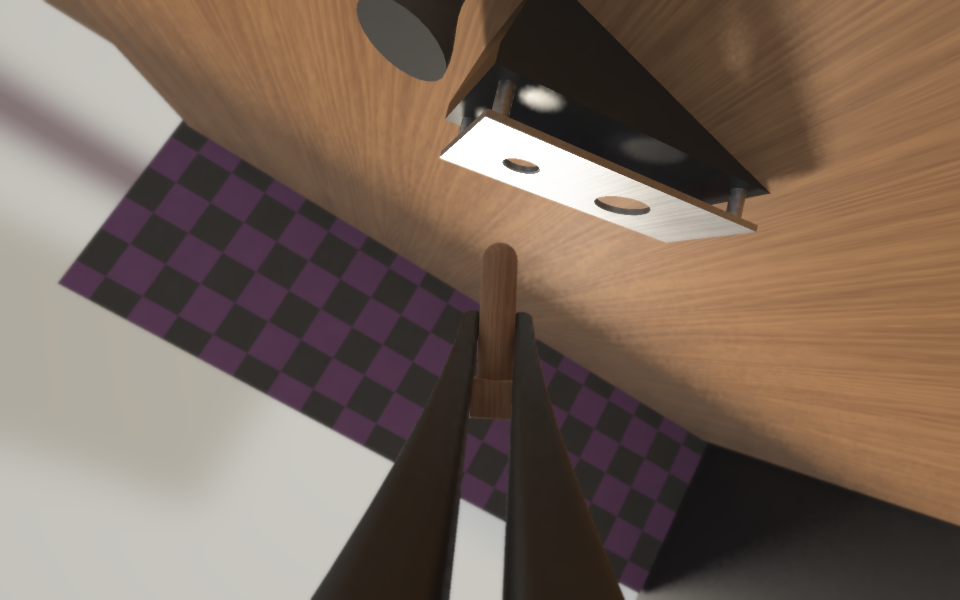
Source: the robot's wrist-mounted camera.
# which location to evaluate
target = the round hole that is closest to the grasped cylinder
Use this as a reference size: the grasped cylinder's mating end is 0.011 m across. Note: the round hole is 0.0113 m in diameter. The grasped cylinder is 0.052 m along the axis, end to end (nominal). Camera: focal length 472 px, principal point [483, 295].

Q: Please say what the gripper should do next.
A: Tilt the grasped cylinder's tail end 11° to the left and 3° away from the viewer, pivoting on its leading end. Shift the grasped cylinder 1 mm to the right and 1 mm away from the viewer. Then guide it straight in.
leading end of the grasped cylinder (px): [500, 243]
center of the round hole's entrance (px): [521, 166]
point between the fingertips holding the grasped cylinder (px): [497, 315]
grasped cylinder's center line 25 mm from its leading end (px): [497, 323]
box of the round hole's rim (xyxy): [503, 158, 538, 173]
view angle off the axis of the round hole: 70°
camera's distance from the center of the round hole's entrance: 15.5 cm
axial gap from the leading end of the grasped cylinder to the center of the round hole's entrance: 26 mm
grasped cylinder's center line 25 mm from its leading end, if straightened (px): [481, 321]
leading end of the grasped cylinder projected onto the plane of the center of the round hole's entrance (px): [519, 164]
